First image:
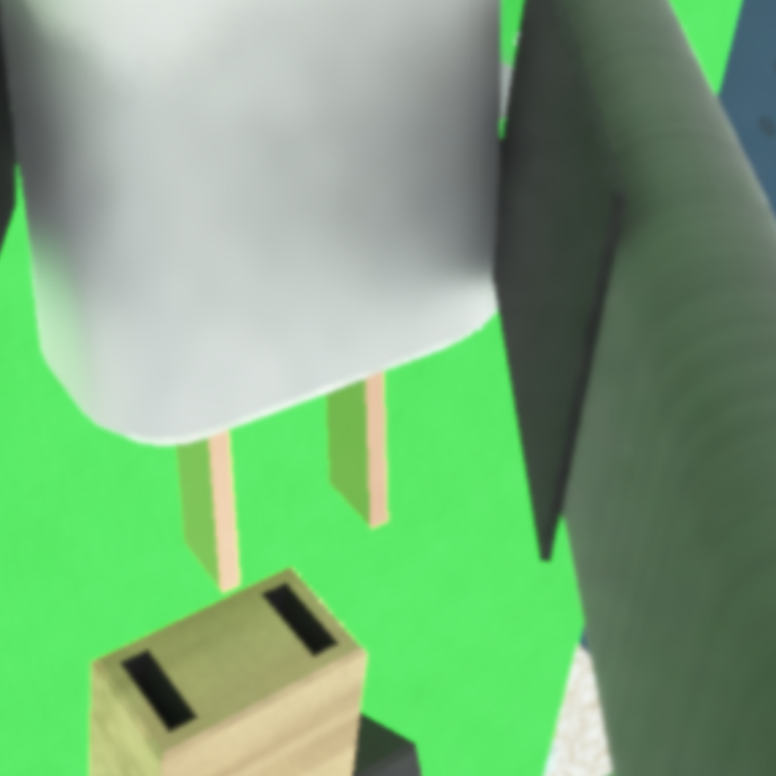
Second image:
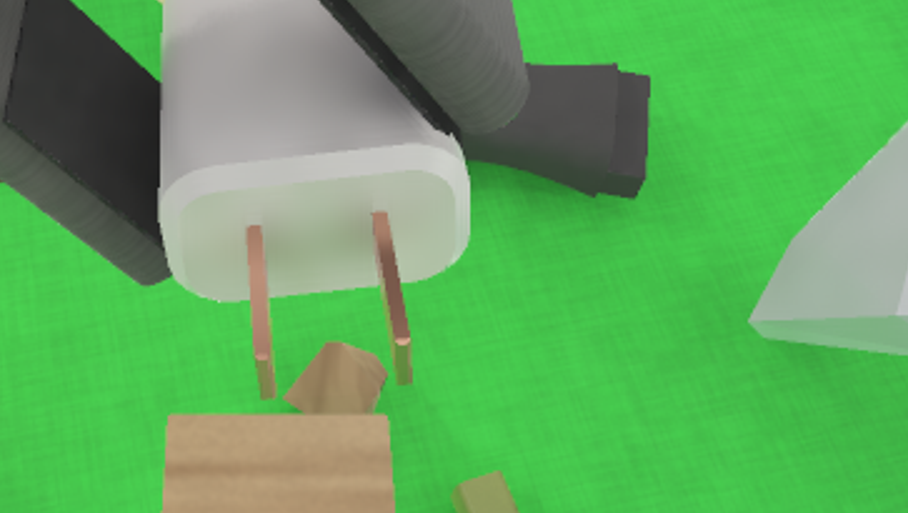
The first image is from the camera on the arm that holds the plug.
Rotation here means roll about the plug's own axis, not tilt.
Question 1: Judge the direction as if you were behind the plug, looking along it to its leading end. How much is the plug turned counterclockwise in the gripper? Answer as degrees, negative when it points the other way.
+30

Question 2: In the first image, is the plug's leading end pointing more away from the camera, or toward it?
Away

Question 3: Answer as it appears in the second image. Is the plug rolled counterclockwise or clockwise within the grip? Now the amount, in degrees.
Clockwise, 30°

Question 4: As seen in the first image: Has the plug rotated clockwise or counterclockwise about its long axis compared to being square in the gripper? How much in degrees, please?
Counterclockwise, 30°

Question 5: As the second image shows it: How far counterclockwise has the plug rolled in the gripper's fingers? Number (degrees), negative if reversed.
-30
